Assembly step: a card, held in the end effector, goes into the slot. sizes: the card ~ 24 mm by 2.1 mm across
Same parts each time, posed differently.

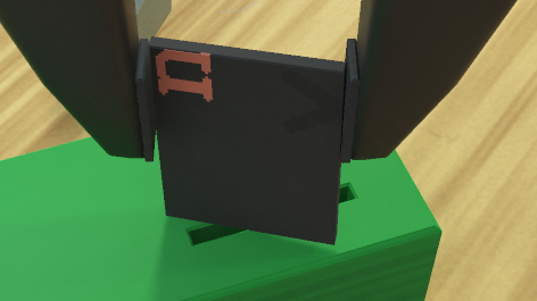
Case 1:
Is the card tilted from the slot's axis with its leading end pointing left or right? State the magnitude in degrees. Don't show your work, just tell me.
right, 1°

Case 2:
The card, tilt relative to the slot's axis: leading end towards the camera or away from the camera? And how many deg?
towards, 6°

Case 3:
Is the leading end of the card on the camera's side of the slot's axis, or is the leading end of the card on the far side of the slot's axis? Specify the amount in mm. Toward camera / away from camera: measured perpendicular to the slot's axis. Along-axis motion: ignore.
camera's side, 3 mm
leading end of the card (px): [250, 225]
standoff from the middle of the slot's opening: 1 mm

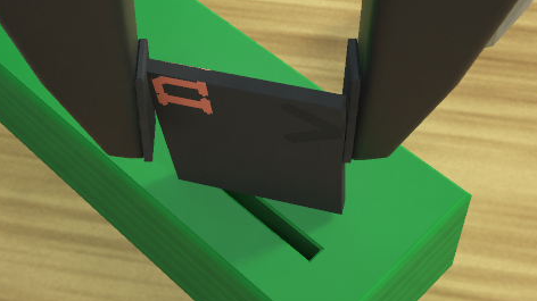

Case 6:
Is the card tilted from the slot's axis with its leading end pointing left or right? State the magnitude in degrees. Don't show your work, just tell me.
right, 4°

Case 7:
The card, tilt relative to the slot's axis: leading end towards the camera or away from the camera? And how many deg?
away, 10°

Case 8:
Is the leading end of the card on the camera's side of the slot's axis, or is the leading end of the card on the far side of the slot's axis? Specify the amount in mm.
far side, 1 mm
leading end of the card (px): [260, 190]
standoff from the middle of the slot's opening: 1 mm

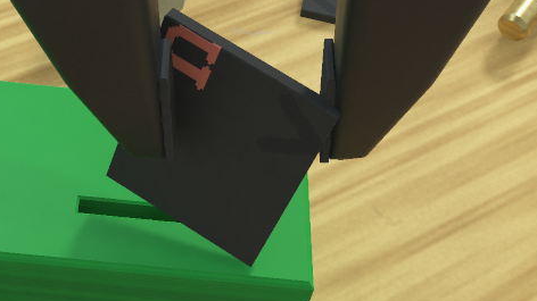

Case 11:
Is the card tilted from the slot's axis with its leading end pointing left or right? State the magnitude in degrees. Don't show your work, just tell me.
left, 9°

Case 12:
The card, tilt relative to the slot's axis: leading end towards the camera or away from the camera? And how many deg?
towards, 3°

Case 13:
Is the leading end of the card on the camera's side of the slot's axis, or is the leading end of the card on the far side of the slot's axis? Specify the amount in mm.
camera's side, 2 mm
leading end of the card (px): [180, 216]
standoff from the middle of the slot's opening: 2 mm
